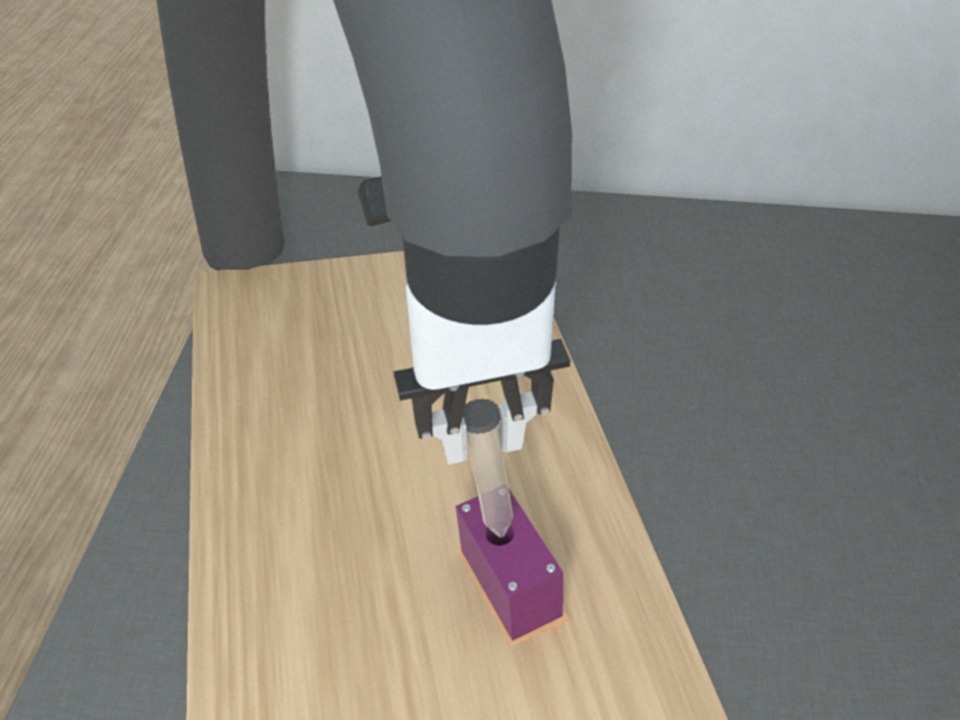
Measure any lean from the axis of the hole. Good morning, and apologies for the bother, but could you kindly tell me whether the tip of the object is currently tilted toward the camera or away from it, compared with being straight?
Toward
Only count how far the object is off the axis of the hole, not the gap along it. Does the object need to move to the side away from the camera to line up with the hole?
Yes
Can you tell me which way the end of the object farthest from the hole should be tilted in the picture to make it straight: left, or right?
Right
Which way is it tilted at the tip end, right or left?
right
